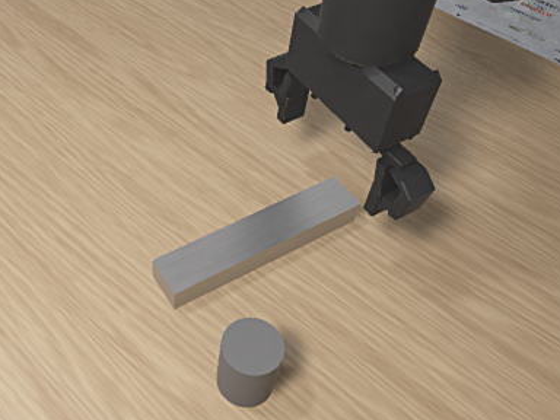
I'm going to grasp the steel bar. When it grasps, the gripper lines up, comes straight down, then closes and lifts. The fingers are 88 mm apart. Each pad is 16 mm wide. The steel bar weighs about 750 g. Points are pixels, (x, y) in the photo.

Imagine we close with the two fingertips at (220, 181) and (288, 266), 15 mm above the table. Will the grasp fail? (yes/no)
no
